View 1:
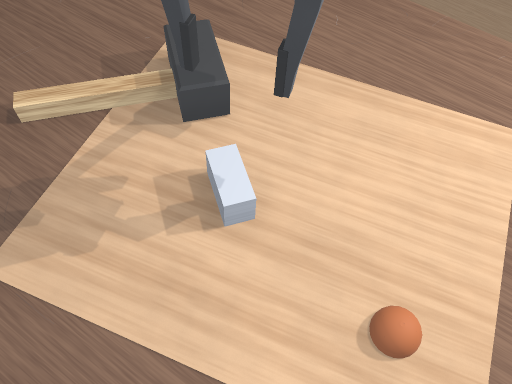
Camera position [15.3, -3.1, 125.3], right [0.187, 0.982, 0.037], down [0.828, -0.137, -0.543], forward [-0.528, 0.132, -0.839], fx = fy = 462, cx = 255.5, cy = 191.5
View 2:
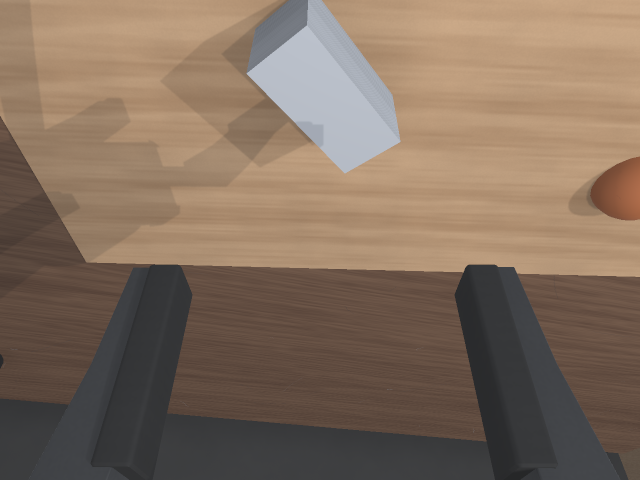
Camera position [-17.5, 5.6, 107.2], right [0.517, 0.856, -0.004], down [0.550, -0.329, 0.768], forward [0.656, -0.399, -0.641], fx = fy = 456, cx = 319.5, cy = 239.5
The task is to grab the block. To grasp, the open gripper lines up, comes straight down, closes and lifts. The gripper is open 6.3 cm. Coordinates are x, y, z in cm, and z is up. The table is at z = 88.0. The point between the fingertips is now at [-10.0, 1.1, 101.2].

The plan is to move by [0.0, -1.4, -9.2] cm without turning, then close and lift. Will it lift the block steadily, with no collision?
No

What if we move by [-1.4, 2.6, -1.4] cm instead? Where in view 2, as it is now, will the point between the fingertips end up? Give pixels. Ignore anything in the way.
[397, 153]

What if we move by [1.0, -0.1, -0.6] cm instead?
[340, 279]

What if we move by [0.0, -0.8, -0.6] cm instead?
[296, 267]
